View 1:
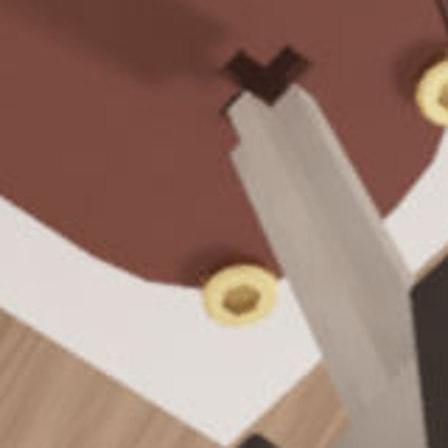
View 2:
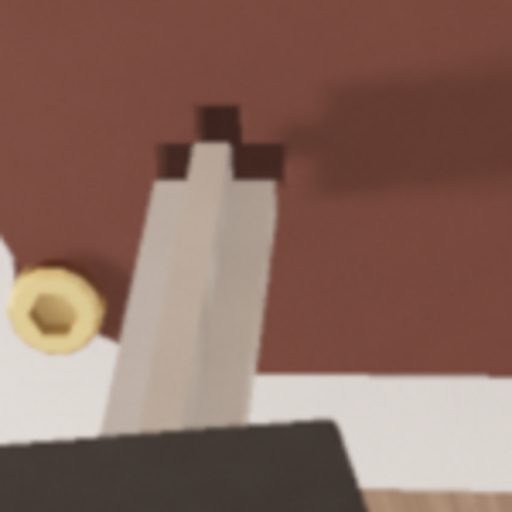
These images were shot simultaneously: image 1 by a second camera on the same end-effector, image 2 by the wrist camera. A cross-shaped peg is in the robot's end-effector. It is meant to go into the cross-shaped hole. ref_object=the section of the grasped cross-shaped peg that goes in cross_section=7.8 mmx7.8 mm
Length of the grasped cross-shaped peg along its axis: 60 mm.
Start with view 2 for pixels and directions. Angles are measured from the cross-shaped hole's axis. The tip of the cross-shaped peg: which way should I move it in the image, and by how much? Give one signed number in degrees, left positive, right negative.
-2°
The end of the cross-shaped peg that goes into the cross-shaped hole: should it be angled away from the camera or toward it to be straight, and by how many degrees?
Away from the camera, 8°
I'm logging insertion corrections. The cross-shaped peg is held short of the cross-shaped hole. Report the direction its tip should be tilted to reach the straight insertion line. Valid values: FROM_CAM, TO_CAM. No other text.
FROM_CAM
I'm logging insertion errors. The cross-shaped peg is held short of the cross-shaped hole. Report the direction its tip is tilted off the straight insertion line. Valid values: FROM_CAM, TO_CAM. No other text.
TO_CAM
